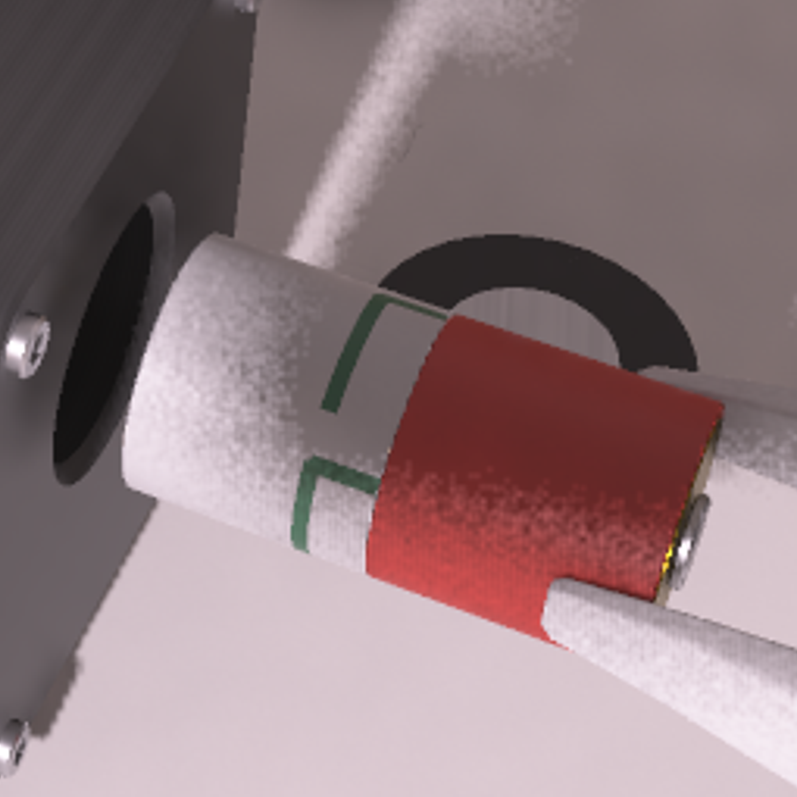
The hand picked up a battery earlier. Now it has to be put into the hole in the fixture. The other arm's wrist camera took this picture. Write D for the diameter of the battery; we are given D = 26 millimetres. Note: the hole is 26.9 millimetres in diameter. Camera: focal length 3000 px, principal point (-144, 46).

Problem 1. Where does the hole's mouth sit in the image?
(115, 339)

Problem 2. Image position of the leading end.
(172, 359)

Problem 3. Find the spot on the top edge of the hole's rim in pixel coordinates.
(160, 209)

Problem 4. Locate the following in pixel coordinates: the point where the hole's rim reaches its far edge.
(145, 349)

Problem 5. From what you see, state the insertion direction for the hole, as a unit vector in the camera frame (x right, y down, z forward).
[-0.89, -0.29, 0.34]

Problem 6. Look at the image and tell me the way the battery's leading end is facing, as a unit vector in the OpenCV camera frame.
[-0.89, -0.29, 0.34]

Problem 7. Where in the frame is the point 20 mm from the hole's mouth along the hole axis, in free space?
(309, 407)

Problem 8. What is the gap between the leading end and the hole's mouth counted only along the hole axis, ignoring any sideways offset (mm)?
5.9

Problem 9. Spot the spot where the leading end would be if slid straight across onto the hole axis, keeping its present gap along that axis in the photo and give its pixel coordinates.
(172, 359)

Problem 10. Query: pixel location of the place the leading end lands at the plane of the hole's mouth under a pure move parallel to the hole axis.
(115, 339)

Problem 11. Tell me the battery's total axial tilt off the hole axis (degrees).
0
